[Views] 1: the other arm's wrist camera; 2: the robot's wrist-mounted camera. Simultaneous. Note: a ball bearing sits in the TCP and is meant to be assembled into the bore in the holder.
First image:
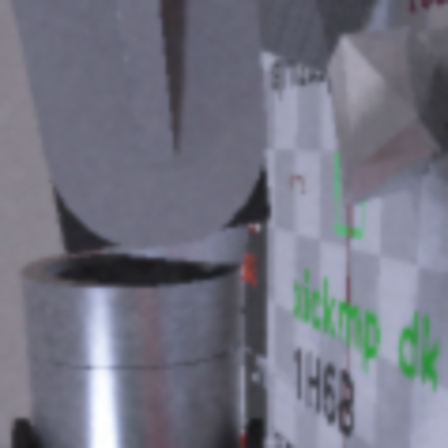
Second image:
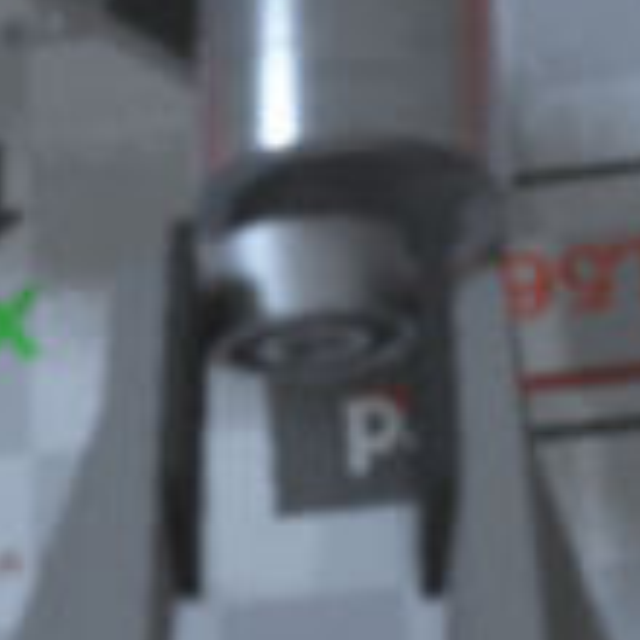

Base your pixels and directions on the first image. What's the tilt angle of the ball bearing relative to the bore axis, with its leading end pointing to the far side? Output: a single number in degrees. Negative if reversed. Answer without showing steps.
-8
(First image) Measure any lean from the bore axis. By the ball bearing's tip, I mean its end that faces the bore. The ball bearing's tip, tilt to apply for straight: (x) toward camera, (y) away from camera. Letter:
y
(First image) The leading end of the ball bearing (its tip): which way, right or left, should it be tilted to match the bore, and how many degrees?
Right, 7°
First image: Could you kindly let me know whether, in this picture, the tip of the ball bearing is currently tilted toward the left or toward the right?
The tip is tilted toward the left.
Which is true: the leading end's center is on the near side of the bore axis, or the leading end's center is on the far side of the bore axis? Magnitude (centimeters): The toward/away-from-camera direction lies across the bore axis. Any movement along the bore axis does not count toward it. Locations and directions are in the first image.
0.38 cm to the near side
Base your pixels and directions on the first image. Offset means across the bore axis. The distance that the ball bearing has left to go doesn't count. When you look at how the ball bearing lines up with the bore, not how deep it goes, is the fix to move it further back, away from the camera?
Yes
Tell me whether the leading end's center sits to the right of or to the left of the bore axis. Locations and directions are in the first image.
Right
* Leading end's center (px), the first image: (167, 255)
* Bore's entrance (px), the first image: (131, 266)
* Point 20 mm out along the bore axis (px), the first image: (124, 78)
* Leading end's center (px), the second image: (301, 258)
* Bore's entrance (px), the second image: (352, 216)
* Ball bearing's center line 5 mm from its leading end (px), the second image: (310, 316)
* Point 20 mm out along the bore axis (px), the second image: (356, 450)
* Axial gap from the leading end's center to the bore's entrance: 0.17 cm
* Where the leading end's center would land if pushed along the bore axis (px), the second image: (301, 240)
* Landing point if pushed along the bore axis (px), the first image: (167, 271)
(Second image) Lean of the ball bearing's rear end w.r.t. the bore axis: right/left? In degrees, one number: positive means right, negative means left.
7
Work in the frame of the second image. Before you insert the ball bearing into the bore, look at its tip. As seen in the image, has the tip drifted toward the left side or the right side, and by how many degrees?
The left side, 7 degrees
